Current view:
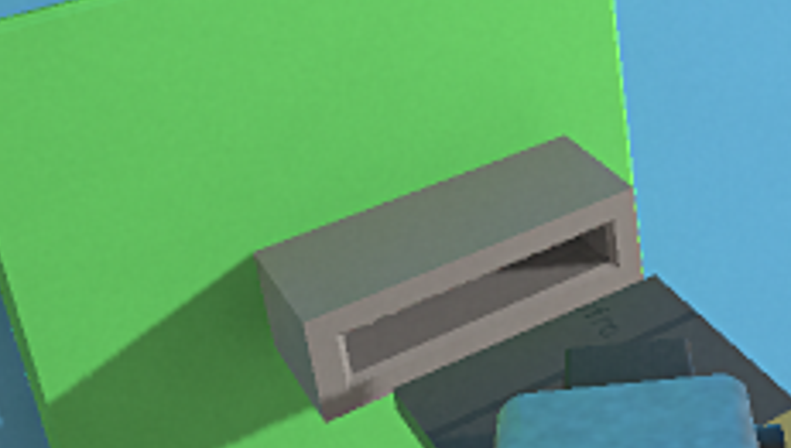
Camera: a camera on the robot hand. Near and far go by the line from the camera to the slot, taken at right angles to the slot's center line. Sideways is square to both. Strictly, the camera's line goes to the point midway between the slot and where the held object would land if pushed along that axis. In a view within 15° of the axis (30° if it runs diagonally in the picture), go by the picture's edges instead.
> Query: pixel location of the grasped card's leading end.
(531, 337)
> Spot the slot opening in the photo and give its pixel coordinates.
(487, 299)
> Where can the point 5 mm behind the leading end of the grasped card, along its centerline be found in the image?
(560, 369)
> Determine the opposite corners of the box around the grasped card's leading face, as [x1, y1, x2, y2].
[391, 273, 654, 408]
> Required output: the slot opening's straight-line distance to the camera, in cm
13.4 cm
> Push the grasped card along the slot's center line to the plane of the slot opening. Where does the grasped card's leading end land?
(462, 264)
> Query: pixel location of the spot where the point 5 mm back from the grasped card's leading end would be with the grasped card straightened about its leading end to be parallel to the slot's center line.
(559, 367)
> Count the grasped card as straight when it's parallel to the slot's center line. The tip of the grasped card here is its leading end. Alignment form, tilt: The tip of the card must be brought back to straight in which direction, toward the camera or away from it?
The tip must be brought back 1.9° away from the camera.
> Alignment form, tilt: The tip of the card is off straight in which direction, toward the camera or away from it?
The tip is off straight by 1.9° toward the camera.
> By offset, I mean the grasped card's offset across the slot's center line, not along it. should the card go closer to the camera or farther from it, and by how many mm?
farther from the camera, 4.9 mm
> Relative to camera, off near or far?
Near
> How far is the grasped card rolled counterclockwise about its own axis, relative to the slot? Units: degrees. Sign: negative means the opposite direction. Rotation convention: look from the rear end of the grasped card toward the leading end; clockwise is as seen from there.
-1.1
